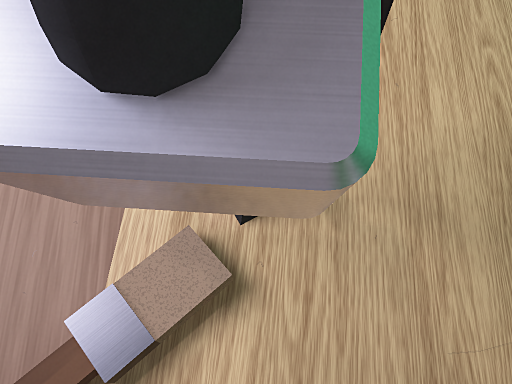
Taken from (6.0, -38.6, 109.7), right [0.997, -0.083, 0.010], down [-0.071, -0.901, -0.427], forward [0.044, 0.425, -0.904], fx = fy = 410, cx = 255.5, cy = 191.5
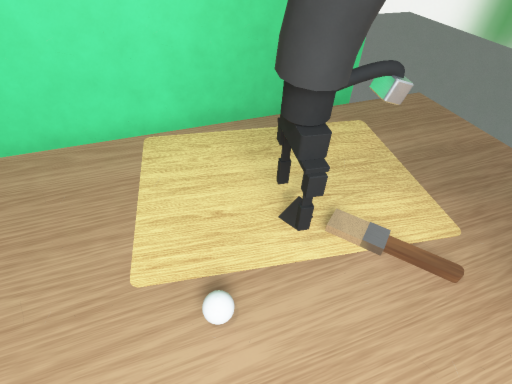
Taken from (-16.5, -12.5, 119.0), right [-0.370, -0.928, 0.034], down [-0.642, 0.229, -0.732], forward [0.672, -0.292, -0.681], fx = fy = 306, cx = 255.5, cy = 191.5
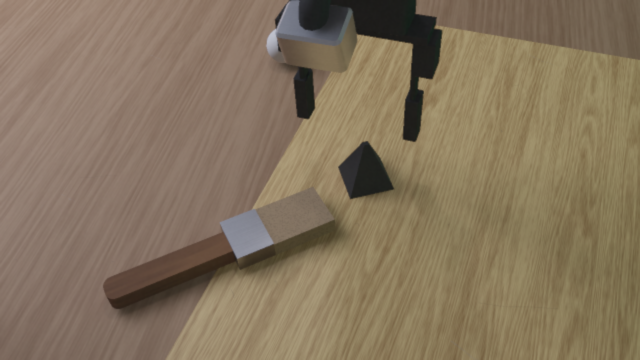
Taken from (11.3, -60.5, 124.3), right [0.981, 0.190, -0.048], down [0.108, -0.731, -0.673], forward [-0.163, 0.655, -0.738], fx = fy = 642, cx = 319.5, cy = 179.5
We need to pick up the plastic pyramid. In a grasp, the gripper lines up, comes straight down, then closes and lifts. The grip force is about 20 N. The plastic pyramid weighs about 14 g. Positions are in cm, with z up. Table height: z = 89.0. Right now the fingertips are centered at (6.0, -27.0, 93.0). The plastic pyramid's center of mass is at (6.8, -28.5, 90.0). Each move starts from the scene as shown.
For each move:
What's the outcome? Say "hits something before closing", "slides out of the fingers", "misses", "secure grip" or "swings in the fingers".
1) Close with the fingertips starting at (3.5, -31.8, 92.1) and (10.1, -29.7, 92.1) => misses
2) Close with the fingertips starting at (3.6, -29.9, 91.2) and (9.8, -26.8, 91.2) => secure grip
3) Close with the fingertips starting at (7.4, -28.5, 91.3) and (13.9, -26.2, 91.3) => hits something before closing
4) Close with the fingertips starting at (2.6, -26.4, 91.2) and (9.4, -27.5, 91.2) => slides out of the fingers
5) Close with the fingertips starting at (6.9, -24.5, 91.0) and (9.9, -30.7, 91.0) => misses
